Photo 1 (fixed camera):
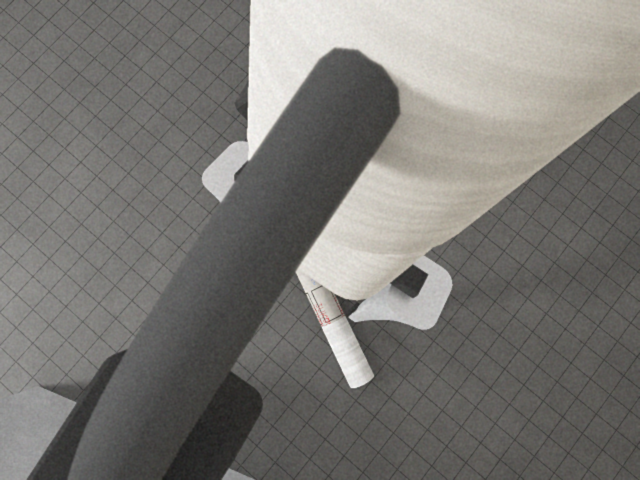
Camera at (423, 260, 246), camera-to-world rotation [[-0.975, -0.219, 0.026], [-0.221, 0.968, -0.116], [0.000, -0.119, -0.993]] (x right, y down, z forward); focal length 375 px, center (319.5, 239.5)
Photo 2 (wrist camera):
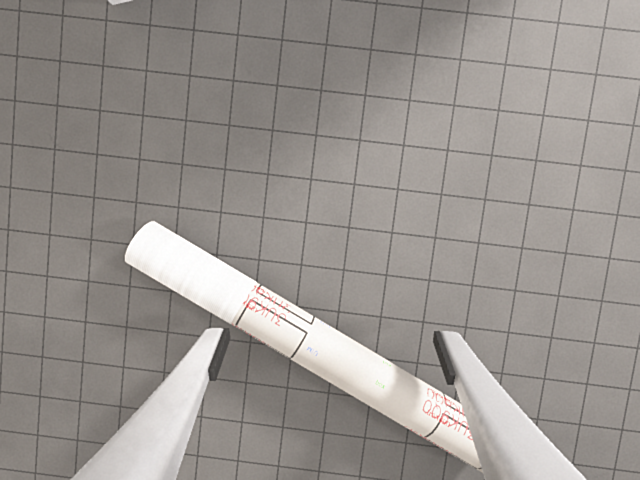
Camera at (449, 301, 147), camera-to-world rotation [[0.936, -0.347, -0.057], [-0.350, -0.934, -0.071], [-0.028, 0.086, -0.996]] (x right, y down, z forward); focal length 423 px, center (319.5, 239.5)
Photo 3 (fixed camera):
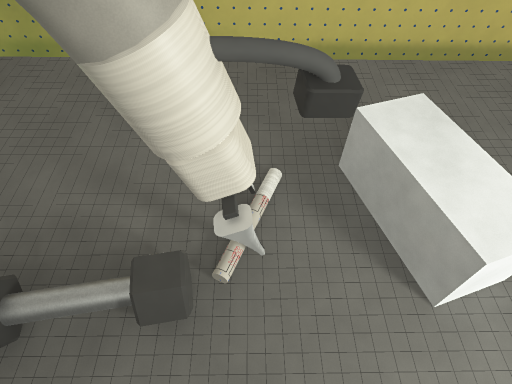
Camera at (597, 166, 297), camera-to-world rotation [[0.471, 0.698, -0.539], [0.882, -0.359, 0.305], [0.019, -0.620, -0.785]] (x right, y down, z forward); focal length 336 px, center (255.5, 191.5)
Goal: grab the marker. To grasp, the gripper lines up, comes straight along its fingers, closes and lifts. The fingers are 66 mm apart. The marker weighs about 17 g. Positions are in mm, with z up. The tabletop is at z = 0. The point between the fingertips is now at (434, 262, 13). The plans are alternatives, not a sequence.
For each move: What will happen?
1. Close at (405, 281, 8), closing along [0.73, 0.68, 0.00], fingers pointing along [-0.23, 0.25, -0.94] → It's held firmly, and lifts cleanly.
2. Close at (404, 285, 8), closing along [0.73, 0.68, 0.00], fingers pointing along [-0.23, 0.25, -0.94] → It's held firmly, and lifts cleanly.
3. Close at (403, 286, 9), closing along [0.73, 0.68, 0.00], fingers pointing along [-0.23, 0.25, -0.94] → It's held firmly, and lifts cleanly.
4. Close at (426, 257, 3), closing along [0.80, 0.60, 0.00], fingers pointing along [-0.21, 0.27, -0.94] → It's held firmly, and lifts cleanly.
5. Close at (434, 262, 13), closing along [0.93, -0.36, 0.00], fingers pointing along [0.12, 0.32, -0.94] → It slips out of the fingers as they lift.
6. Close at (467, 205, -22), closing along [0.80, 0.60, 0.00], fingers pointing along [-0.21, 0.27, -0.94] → A finger hits the dumbbell on the way in.
